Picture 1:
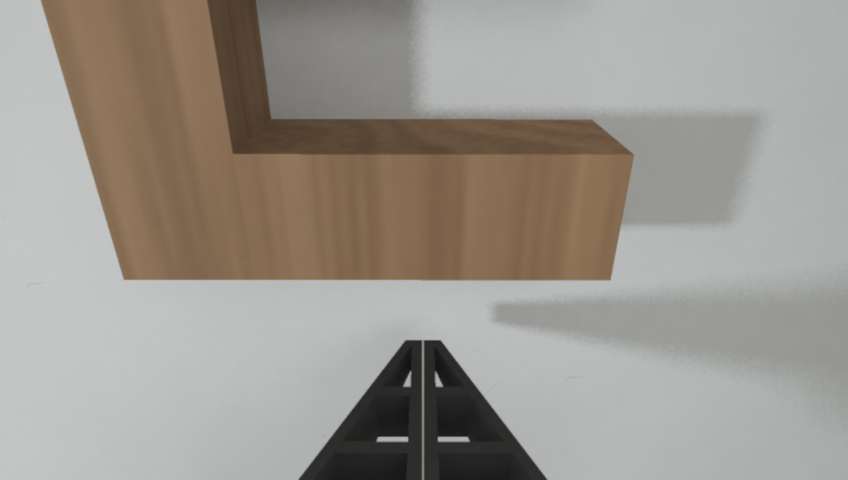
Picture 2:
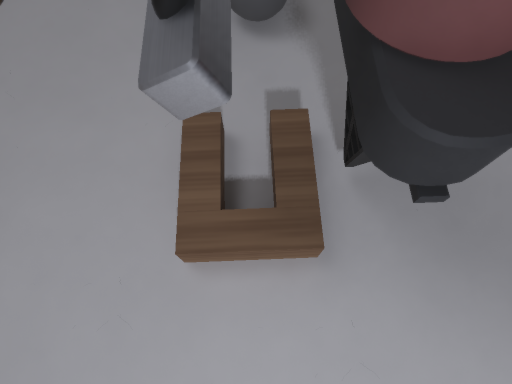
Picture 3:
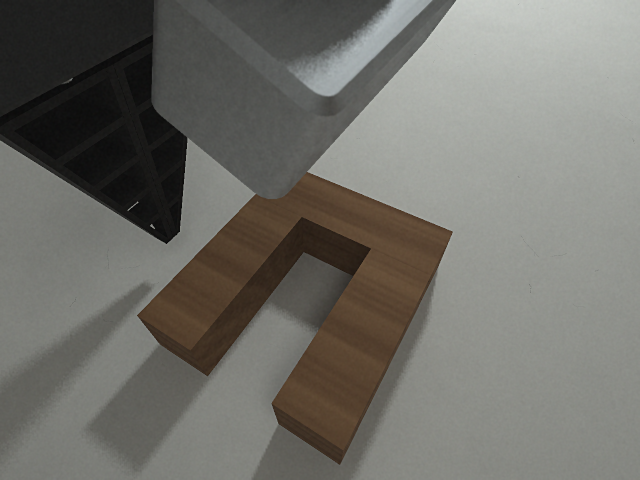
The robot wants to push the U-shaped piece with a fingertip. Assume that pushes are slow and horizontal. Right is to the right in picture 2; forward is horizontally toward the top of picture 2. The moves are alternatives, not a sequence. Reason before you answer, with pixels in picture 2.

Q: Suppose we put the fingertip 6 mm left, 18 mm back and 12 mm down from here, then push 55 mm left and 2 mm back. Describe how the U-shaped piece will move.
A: Center of mass: [248, 190]
Path: [339, 191] to [264, 194]
The line of the push goes through the center of mass.
That leaves almost no lever to turn it.
Answer: It slides along with almost no turn.

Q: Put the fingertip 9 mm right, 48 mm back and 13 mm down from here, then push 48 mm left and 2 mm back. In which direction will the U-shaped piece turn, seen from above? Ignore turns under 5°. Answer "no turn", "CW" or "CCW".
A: Center of mass: [248, 190]
Path: [363, 231] to [294, 234]
Looking along the push, its line passes 31 mm left of the center of mass.
Pushing on the left turns it clockwise.
Answer: CW

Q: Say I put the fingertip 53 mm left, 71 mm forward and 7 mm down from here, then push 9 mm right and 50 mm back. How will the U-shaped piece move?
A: Center of mass: [248, 190]
Path: [271, 88] to [284, 141]
Looking along the push, its line passes 34 mm left of the center of mass.
Pushing on the left turns it clockwise.
Answer: It slides, and turns clockwise by about 10° (seen from above).

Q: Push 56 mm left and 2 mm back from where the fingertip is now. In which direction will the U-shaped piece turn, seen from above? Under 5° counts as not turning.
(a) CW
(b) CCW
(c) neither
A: Center of mass: [248, 190]
Path: [348, 161] to [269, 164]
Looking along the push, its line passes 18 mm right of the center of mass.
Pushing on the right turns it counterclockwise.
Answer: b

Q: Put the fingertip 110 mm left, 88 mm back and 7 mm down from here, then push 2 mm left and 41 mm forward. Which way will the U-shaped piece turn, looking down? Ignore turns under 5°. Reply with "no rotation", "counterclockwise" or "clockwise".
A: Center of mass: [248, 190]
Path: [187, 291] to [189, 229]
Looking along the push, its line passes 41 mm left of the center of mass.
Pushing on the left turns it clockwise.
Answer: clockwise
